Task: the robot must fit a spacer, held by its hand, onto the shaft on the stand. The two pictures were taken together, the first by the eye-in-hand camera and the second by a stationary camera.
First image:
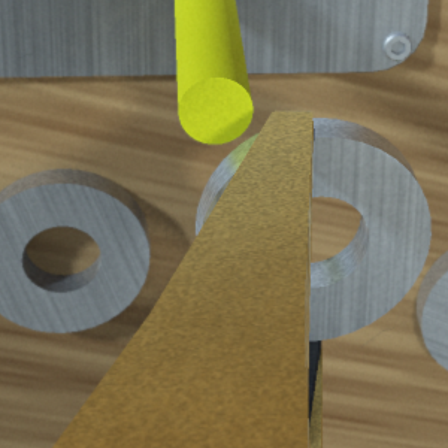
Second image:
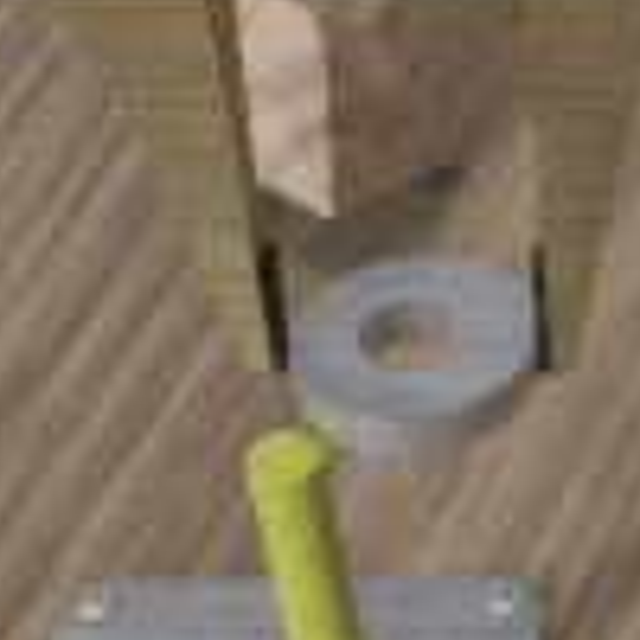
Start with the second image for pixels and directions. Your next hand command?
Move the spacer 18 mm to the left and 7 mm nearer to the camera. Then guide it straight on.
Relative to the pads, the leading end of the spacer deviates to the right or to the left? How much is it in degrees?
Can't tell exactly from this view: somewhere between 10° left and 21° right. I'd look again from closer, or from another side.
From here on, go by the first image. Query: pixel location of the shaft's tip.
[215, 111]
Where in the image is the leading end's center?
[310, 219]
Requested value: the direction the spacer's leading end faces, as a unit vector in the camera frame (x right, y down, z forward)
[-0.26, -0.37, 0.89]
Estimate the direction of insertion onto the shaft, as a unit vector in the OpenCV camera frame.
[-0.23, -0.36, 0.91]
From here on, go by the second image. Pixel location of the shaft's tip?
[283, 457]
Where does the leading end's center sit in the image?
[419, 373]
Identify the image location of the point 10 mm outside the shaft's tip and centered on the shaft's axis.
[269, 397]
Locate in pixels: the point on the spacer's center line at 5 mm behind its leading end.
[414, 342]
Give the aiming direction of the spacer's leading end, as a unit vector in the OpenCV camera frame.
[0.12, 0.72, 0.68]
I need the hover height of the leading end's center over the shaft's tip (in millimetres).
2 mm
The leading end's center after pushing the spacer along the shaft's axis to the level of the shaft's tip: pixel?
[421, 383]
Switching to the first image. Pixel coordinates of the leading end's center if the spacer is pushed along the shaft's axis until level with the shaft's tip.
[309, 213]
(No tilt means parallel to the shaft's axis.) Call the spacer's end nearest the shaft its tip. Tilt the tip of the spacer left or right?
Right
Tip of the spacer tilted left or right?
Left
